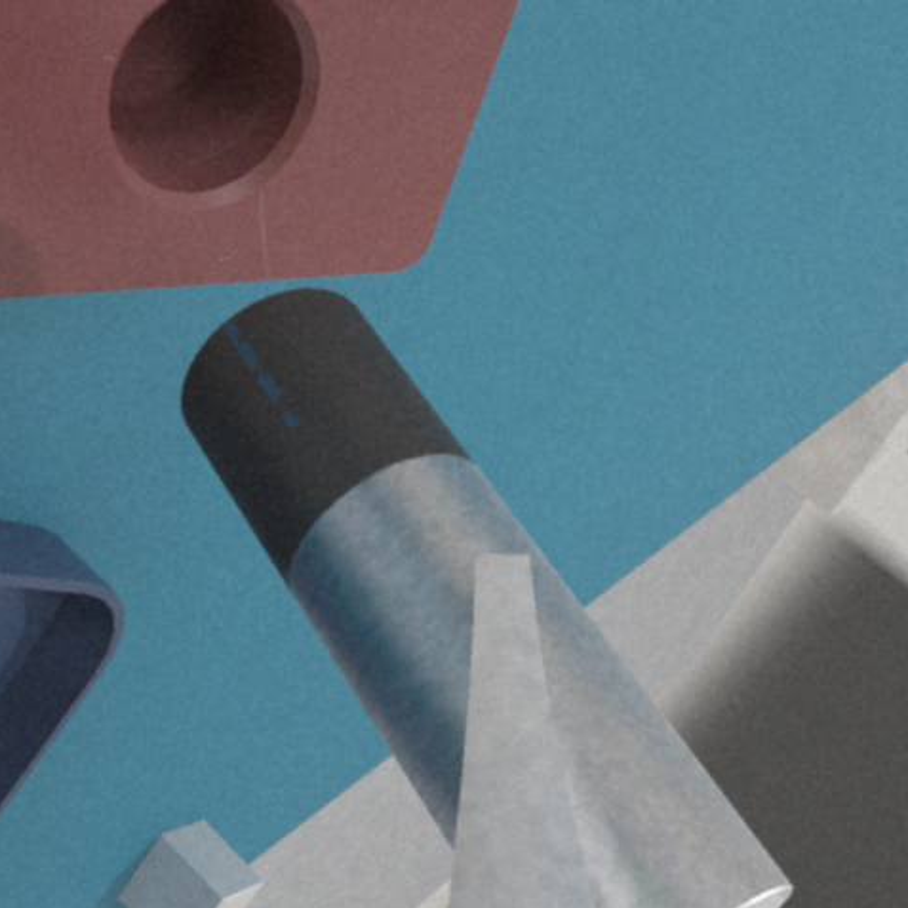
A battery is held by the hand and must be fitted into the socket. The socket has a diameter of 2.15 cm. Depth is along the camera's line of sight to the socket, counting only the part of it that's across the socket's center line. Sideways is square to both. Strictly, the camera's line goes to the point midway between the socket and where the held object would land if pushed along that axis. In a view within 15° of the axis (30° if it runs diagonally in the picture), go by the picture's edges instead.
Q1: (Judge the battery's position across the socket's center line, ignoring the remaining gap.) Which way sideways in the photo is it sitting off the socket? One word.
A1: left
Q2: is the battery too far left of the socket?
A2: yes
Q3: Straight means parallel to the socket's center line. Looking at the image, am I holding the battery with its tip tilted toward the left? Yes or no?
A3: No
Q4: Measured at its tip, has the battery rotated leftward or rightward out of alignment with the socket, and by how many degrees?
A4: Rightward, 2.6°
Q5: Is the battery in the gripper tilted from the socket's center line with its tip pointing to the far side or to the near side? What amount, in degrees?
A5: near side, 0.5 degrees
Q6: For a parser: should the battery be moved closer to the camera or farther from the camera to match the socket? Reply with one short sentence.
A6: It should be moved closer to the camera.
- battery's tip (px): (275, 372)
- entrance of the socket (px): (215, 102)
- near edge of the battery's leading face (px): (224, 318)
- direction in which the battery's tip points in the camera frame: [-0.51, -0.77, 0.39]
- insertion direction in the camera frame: [-0.54, -0.74, 0.40]
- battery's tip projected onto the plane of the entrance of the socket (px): (175, 242)
